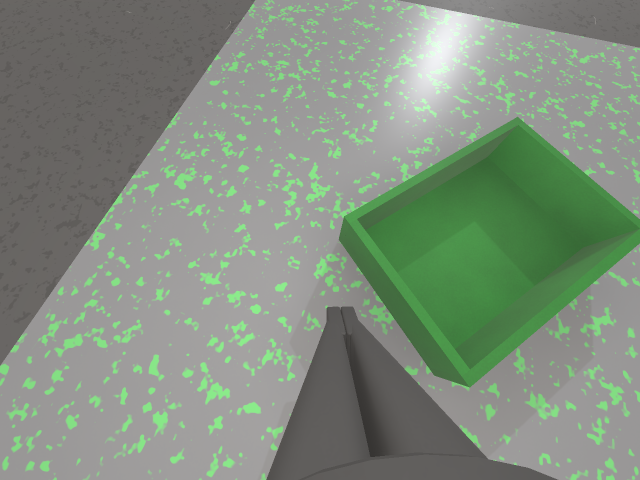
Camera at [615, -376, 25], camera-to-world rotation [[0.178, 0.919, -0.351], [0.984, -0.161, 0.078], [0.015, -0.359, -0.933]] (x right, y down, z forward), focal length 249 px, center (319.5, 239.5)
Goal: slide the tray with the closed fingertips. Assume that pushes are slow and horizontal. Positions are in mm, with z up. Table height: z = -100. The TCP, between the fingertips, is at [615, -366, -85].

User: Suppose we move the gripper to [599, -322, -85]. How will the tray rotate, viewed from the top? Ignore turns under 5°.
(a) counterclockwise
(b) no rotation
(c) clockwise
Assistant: b

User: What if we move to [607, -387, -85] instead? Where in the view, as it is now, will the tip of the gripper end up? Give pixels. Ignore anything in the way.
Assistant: [285, 318]

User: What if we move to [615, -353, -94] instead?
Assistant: [365, 325]
